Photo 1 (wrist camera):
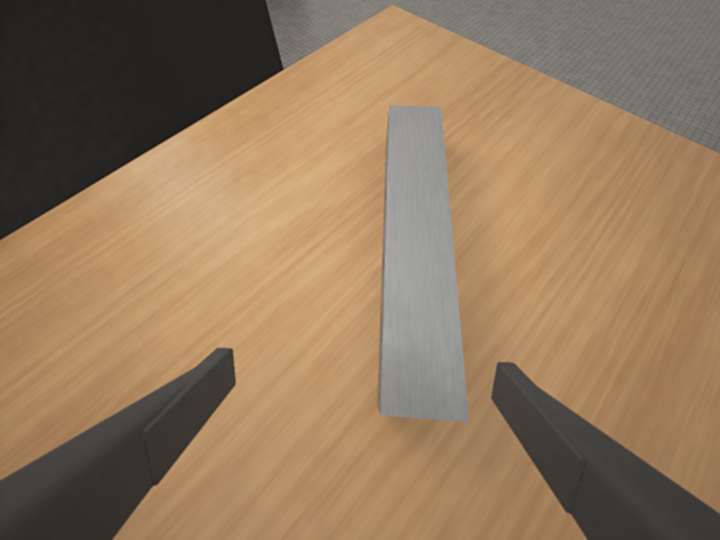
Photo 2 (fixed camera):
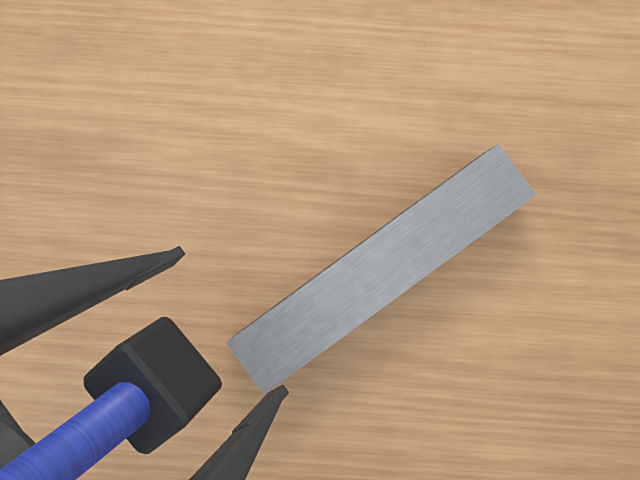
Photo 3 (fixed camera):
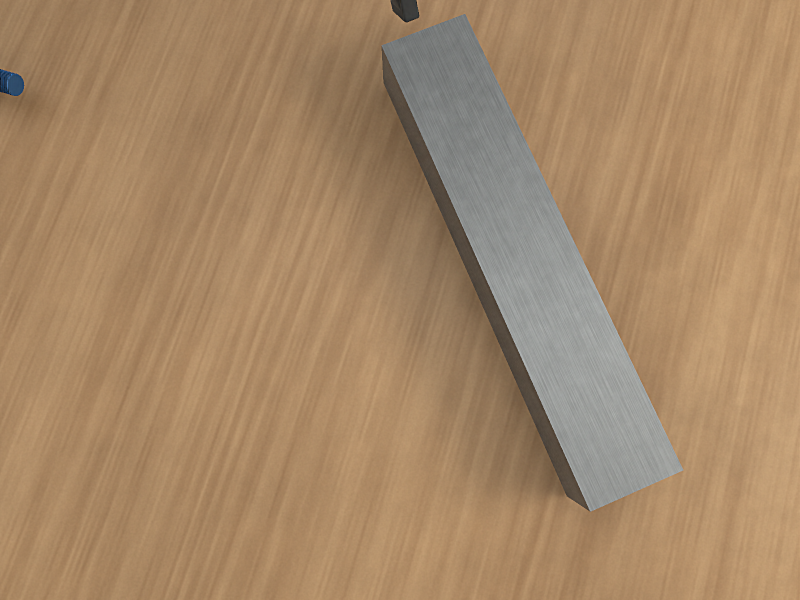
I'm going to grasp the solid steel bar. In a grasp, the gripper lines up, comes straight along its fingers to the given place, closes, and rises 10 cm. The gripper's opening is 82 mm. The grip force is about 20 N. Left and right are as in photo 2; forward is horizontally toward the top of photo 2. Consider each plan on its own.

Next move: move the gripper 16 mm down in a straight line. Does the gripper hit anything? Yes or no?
No

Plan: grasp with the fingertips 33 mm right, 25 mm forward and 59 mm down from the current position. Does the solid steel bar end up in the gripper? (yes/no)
no

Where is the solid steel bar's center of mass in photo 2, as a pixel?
(378, 267)

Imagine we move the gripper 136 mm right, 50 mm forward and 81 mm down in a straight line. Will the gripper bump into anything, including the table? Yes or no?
Yes

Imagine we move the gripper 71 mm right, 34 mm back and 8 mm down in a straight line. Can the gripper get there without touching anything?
Yes
